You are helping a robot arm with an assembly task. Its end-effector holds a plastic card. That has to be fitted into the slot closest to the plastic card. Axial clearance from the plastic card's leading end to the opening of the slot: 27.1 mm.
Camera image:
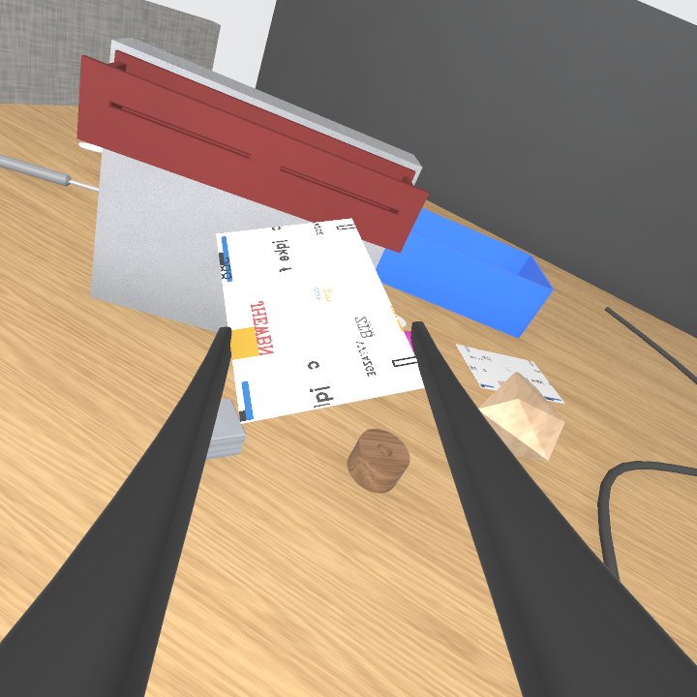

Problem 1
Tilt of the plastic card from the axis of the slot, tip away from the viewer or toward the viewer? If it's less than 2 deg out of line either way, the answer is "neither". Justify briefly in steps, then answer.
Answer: If it were straight, the plastic card would be seen about 21° from end-on
It's seen about 35° from end-on
Its tail end leans 35 - 21 = 14° away from the viewer, so its tip points toward the viewer
Answer: toward
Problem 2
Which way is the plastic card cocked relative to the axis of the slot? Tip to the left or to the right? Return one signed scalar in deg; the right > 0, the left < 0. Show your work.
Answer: Tip at [285, 226]
50 mm back along its center line: [311, 314]
If it were straight, that would be at [276, 286]
The difference has a component of 35.4 px to the right
At about 3.17 px/mm, that's 35.4 / 3.17 = 11.2 mm
Its tail end leans asin(11.2 / 50) = 13° that way, so its tip points to the left
Answer: -13
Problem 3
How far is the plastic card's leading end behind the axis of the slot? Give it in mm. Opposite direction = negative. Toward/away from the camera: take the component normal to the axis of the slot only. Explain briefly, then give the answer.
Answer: Tip at [285, 226], slot at [341, 192]
Gap along the axis ≈ 27.1 mm
Pushed straight in, it lands at [289, 204]
Its miss has a component of 14.4 px away from the viewer
Scale that way ≈ 2.27 px/mm
Offset = 14.4 / 2.27 = 6.3 mm
Answer: +6.3
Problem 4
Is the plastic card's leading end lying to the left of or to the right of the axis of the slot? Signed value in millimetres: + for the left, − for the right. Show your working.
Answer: Tip at [285, 226], slot at [341, 192]
Gap along the axis ≈ 27.1 mm
Pushed straight in, it lands at [289, 204]
Its miss has a component of 51.8 px to the left
Scale that way ≈ 2.27 px/mm
Offset = 51.8 / 2.27 = 22.8 mm
Answer: +22.8
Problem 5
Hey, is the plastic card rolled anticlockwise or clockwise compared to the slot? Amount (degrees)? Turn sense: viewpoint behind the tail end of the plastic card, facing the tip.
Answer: 21 deg anticlockwise
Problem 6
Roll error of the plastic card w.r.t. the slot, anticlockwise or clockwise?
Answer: anticlockwise
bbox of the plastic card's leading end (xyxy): [219, 218, 348, 235]
